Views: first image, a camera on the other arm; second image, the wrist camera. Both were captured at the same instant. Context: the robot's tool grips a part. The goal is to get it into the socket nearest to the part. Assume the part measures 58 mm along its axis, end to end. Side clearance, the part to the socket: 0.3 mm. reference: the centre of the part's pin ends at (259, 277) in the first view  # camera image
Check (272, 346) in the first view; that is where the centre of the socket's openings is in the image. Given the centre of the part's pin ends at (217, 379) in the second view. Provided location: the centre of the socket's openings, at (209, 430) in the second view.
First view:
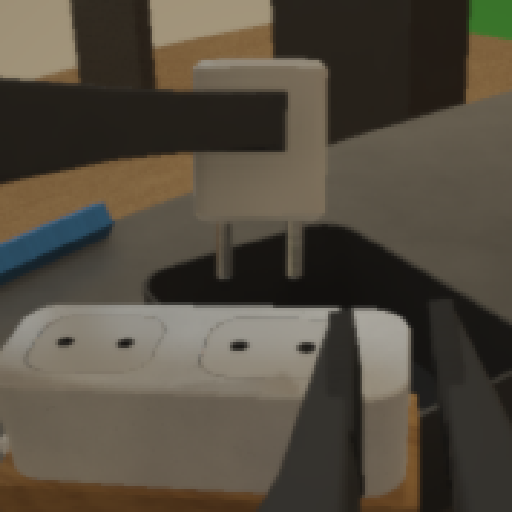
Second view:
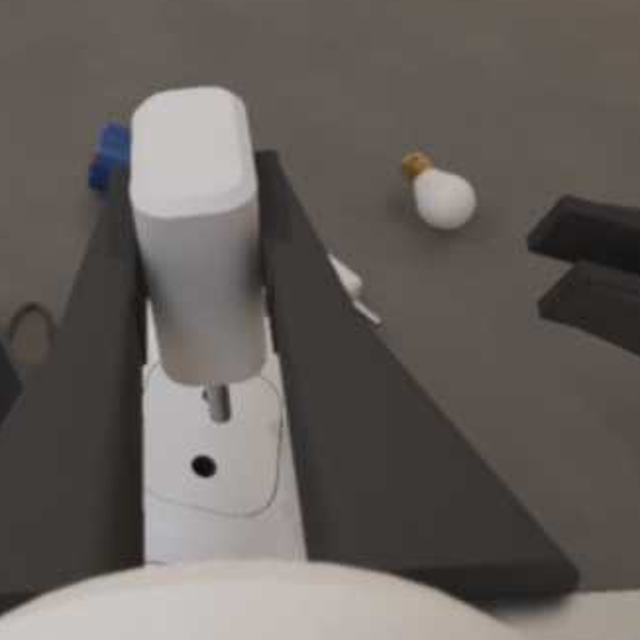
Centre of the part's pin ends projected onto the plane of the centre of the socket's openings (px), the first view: (263, 342)

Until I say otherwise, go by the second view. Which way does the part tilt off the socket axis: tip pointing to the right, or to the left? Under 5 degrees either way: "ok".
Right

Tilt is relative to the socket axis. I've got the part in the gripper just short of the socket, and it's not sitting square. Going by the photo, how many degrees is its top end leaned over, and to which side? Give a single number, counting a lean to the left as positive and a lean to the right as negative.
16°

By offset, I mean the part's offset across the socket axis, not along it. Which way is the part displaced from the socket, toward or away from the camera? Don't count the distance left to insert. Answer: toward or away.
toward

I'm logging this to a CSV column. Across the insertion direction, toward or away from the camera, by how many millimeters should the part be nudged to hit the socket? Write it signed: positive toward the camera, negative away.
-3

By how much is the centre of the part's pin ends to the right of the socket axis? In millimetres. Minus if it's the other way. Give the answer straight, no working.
-2

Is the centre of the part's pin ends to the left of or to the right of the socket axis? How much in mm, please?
2 mm left
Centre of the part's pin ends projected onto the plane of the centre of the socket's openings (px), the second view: (198, 438)
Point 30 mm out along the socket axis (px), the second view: (240, 341)
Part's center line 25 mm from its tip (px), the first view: (259, 185)
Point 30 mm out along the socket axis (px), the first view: (266, 250)
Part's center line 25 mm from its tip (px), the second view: (207, 288)

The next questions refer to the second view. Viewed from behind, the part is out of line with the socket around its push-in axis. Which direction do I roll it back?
Clockwise
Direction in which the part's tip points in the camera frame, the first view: [-0.02, 0.95, 0.31]
